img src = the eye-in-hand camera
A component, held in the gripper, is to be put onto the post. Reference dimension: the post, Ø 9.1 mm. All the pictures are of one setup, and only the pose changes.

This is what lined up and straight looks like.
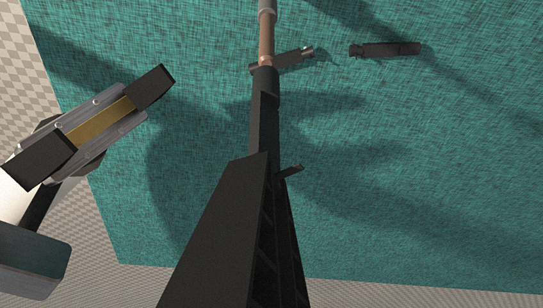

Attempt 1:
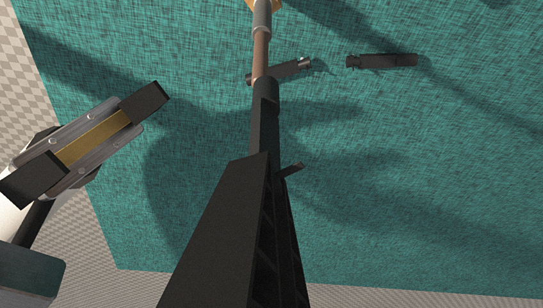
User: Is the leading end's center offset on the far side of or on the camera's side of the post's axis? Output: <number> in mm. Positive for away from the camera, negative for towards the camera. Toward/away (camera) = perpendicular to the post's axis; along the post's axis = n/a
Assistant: -1.4
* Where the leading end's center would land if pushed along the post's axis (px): (266, 84)

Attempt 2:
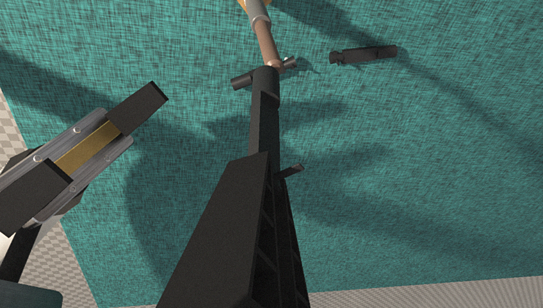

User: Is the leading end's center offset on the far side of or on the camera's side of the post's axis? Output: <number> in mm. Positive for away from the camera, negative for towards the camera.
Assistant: 1.0
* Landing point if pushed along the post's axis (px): (265, 73)

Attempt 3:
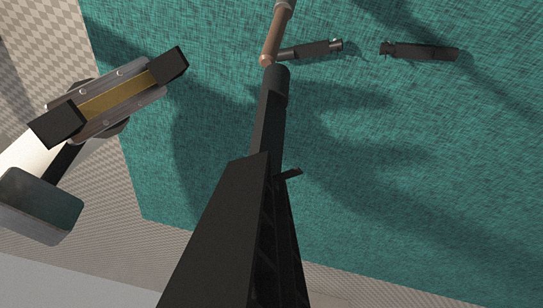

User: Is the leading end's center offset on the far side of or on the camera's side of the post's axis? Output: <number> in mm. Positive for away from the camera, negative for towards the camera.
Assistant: -4.4
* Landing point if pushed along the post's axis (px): (280, 61)

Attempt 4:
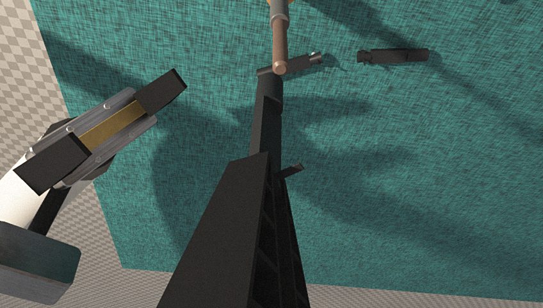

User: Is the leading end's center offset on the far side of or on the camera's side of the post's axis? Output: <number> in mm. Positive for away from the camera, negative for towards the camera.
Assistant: 2.1
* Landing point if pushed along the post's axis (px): (270, 73)

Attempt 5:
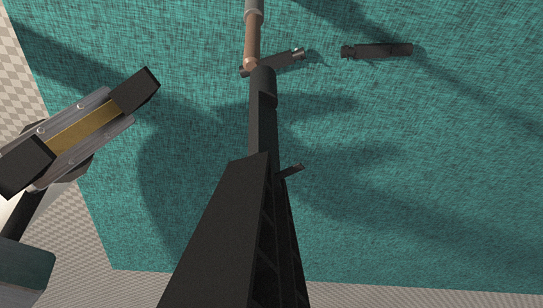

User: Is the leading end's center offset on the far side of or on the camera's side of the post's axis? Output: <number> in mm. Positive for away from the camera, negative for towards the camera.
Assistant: 1.8
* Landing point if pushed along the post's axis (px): (263, 69)

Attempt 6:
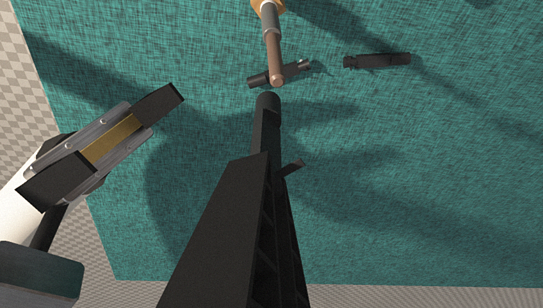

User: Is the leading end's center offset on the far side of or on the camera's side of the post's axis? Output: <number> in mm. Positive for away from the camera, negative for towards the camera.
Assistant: 2.4
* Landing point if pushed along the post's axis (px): (267, 87)
